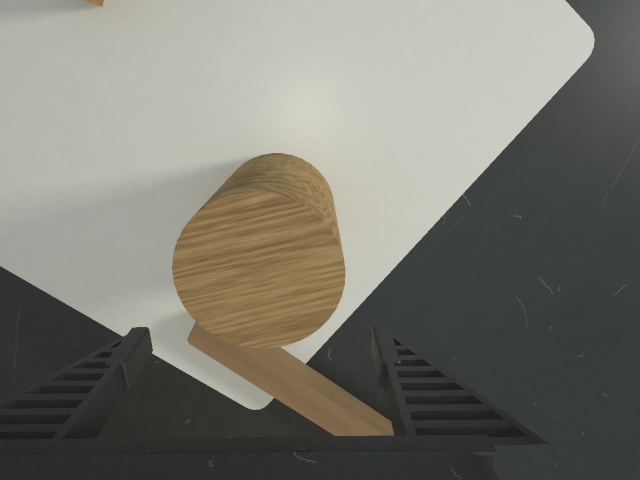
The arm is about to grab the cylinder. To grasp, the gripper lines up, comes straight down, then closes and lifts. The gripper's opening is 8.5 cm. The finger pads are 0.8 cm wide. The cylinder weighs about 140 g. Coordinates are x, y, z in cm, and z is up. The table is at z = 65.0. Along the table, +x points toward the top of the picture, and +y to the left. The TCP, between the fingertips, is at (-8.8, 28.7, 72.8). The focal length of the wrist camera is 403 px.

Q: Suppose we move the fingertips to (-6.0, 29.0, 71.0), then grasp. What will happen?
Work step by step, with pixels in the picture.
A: Open fingertips: (150, 255) and (361, 254)
Their height above the table: 6.0 cm
Way in: clear.
The fingers overlap it by 2.3 cm from their tips.
Width at the pads: 6.0 cm
Once gripped, the pads press on it head-on.
Weight: about 140 g
Center of mass: (271, 235), 0.2 cm horizontally from the middle of where it's gripped
The pads can hold that.
Answer: It's held firmly, and lifts cleanly.
